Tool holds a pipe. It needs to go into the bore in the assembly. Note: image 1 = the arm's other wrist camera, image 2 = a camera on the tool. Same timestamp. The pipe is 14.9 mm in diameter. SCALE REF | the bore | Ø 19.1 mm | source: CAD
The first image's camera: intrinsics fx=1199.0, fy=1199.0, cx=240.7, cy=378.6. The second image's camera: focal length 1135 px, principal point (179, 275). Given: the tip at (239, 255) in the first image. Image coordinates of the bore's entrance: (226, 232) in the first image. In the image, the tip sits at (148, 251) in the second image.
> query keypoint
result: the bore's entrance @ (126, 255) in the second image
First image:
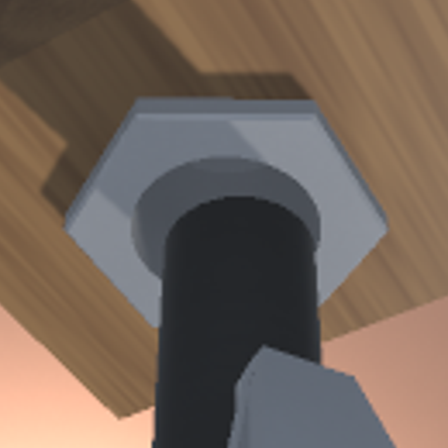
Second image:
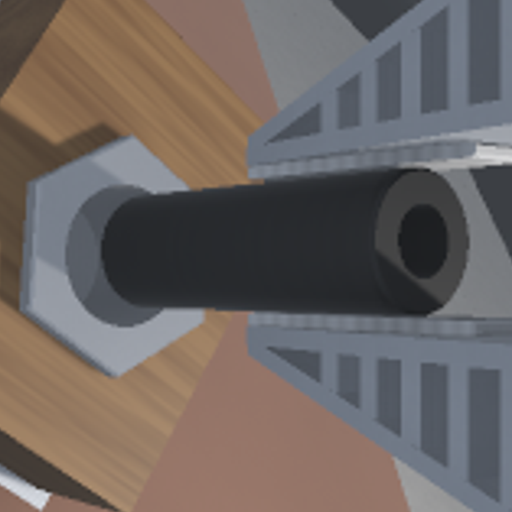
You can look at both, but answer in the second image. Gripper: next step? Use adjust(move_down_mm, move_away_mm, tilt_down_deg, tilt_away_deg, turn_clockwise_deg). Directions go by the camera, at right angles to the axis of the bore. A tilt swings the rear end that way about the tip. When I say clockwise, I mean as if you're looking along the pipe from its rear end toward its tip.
adjust(0.5, -1.3, 0, 0, 0)
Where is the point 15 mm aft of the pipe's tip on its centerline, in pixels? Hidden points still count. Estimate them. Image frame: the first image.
(239, 368)
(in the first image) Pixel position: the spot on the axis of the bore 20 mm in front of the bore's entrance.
(224, 383)
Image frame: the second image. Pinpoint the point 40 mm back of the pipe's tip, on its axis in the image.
(377, 242)
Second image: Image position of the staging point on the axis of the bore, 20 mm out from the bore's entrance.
(223, 253)
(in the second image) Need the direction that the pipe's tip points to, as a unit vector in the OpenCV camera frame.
[-0.61, 0.01, 0.79]
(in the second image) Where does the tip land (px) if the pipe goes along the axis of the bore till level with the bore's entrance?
(134, 252)
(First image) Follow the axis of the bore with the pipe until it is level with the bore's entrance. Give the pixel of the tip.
(239, 233)
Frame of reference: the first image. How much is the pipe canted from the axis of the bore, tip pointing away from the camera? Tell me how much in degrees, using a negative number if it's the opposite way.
0
